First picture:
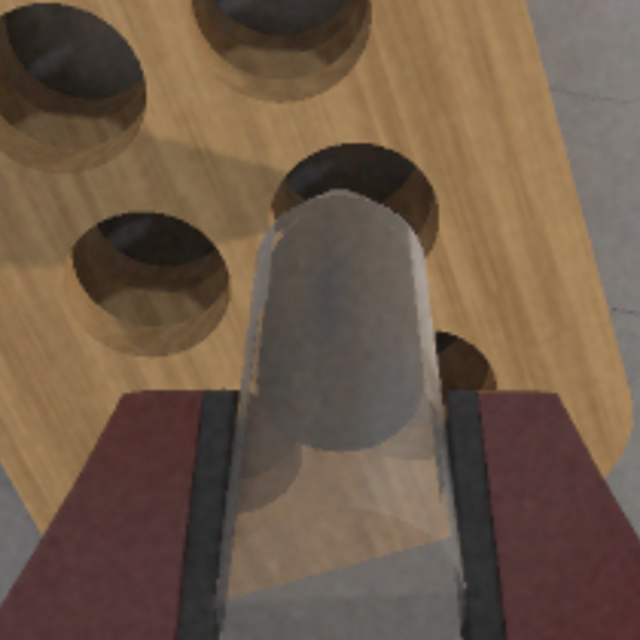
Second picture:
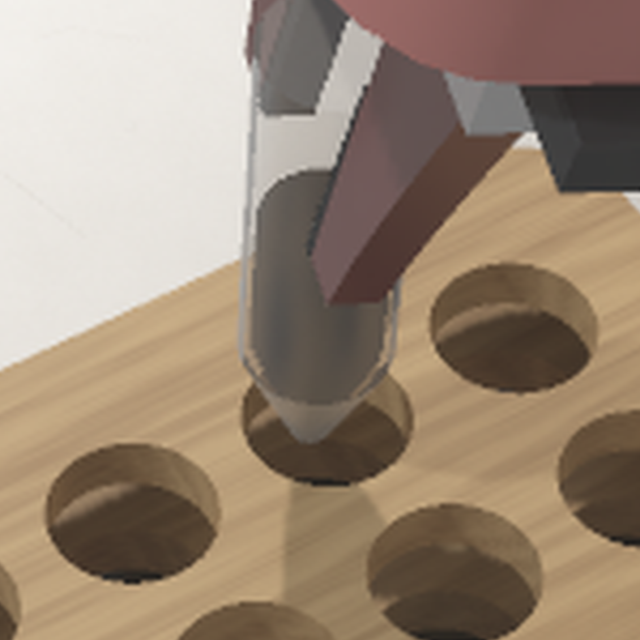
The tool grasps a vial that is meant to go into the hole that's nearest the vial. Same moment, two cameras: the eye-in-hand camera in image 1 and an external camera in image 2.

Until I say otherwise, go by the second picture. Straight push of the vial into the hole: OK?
Not yet. Move the vial 2 mm right and 2 mm away from the camera. Then guide it straight in.
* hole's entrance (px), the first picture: (354, 221)
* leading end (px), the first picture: (340, 206)
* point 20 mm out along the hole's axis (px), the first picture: (364, 318)
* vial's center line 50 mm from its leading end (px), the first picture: (340, 519)
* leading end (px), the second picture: (309, 427)
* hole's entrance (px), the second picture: (327, 418)
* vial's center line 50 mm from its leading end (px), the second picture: (334, 107)
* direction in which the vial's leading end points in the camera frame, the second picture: [-0.05, 0.66, 0.75]
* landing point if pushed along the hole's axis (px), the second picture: (309, 433)
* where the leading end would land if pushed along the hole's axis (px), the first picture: (339, 201)

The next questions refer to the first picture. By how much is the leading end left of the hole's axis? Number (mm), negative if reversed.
1

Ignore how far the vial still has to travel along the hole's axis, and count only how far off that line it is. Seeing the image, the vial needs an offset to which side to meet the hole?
The right
